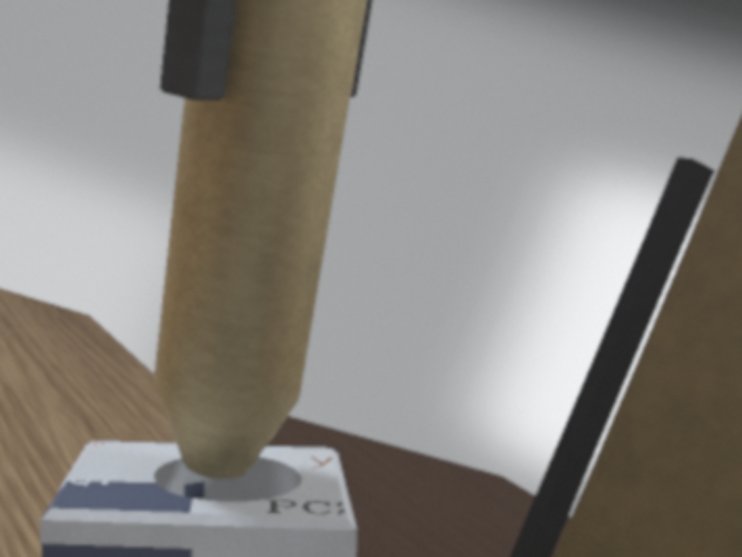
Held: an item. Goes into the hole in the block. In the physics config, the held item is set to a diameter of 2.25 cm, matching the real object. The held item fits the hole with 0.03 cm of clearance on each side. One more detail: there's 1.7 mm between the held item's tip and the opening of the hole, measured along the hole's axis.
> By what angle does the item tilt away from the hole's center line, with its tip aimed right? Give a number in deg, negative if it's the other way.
-6.2
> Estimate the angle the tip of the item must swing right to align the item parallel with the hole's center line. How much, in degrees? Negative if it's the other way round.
6.2
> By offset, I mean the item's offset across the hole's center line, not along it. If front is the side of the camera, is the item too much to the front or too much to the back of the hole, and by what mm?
Too much to the back, 1.7 mm.
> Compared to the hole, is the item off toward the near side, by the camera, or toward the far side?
Toward the far side, 1.7 mm.
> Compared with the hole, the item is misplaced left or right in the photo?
Left
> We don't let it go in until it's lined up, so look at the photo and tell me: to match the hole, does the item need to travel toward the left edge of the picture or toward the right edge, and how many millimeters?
Toward the right edge, 1.8 mm
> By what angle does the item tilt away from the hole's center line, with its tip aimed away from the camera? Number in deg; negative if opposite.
11.1
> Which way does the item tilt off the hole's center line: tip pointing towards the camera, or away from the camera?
away
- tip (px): [216, 461]
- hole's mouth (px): [227, 476]
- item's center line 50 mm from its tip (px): [259, 147]
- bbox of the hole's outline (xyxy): [153, 453, 301, 501]
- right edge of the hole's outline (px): [301, 477]
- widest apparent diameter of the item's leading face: 69 px
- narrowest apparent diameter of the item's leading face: 33 px
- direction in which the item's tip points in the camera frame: [-0.12, 0.93, 0.34]
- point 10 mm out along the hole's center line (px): [228, 413]
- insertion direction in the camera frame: [-0.02, 0.99, 0.16]
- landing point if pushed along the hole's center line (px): [216, 472]
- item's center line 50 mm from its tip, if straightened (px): [221, 138]
